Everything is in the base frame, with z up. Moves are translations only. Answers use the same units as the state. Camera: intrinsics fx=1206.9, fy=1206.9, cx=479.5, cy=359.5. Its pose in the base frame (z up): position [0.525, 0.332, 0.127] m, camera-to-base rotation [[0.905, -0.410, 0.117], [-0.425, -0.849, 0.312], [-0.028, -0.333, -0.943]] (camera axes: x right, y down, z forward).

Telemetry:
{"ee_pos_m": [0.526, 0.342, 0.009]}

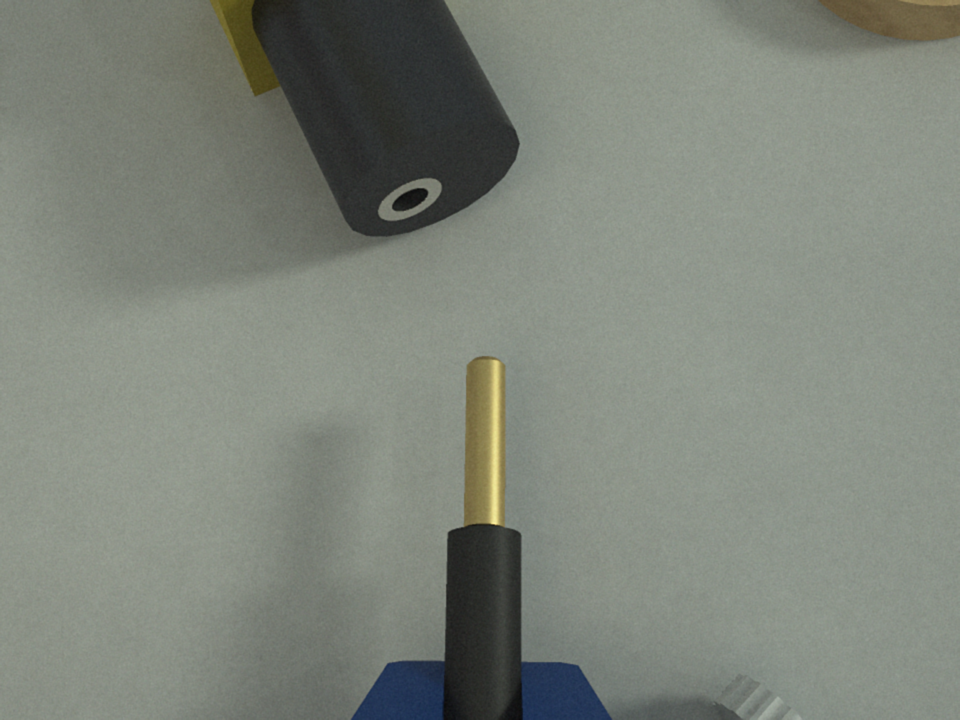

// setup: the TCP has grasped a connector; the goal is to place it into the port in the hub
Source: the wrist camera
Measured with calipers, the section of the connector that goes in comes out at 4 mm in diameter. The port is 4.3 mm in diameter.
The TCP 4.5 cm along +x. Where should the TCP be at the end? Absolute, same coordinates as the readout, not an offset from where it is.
[0.571, 0.342, 0.009]
